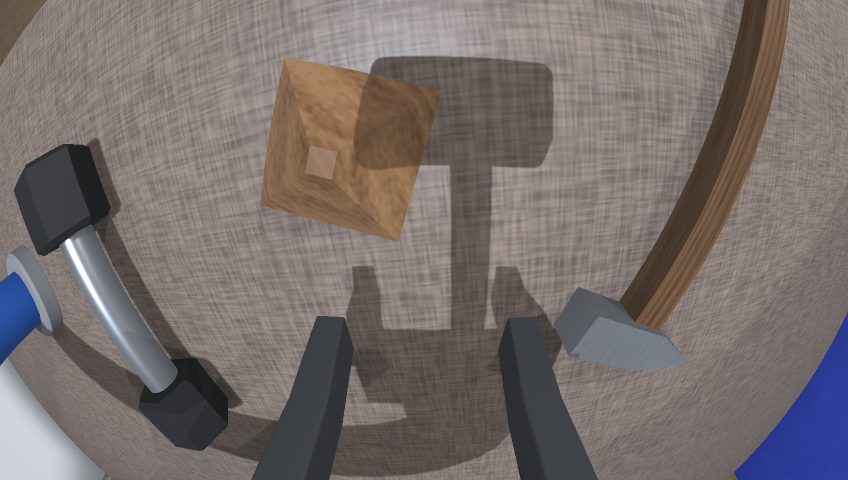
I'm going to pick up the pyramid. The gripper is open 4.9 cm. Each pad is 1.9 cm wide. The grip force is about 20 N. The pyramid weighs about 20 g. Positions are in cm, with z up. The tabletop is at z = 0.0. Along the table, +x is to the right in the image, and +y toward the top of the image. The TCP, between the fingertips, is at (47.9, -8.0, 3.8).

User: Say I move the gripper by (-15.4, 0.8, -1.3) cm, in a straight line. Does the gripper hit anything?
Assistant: Yes.

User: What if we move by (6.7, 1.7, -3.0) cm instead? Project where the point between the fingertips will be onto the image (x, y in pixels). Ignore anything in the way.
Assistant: (592, 247)

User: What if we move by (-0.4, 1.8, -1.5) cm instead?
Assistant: (414, 265)

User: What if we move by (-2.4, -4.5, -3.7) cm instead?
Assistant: (376, 356)

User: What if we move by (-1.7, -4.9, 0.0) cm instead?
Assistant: (383, 422)

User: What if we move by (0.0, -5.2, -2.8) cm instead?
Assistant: (425, 380)

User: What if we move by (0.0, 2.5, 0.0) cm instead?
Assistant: (426, 267)
